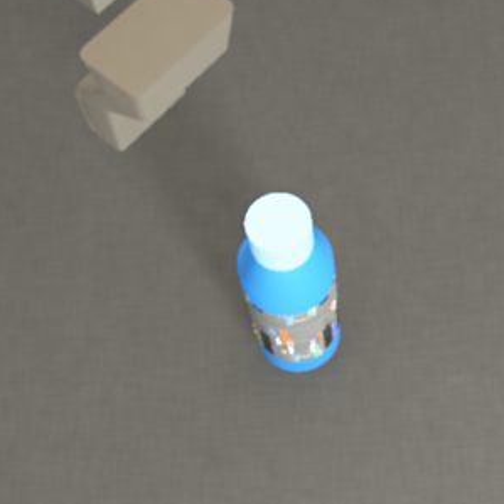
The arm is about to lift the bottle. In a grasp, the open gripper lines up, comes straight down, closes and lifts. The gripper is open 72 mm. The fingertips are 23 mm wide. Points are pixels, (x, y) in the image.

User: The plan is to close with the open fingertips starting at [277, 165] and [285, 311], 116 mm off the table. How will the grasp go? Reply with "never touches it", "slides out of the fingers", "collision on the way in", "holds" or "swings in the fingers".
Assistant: holds
